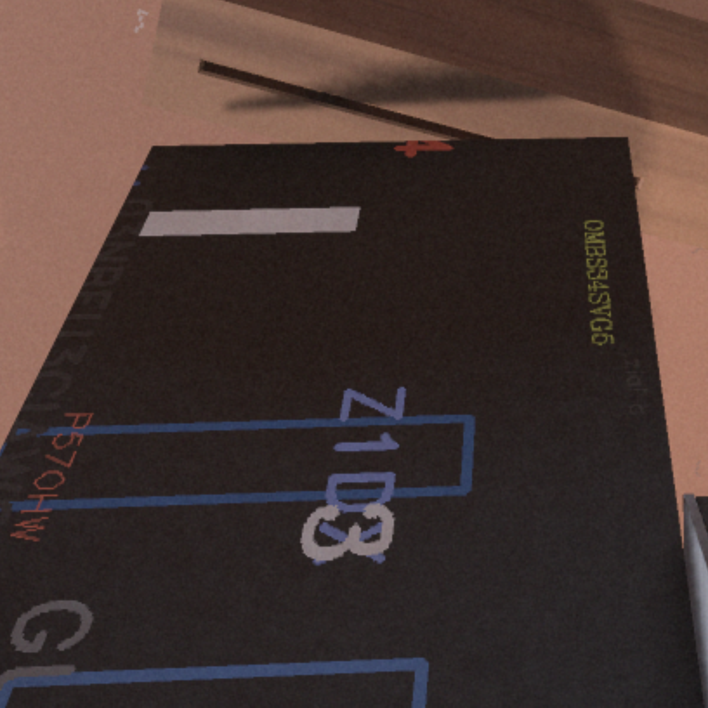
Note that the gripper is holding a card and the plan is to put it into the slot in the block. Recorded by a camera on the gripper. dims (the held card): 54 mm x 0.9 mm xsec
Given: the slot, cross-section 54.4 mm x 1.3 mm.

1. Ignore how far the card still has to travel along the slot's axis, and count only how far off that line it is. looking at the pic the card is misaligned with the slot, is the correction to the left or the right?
to the right

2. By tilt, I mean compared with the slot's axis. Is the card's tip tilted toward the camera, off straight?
Yes.

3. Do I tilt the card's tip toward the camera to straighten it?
No.

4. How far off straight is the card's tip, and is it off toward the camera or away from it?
4°, toward the camera

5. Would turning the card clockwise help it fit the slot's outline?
Yes.

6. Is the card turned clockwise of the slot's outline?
No.

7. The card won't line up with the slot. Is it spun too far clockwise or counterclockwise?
It's spun 19° too far counterclockwise.

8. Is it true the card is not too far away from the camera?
Yes

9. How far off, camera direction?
1 mm too close to the camera.
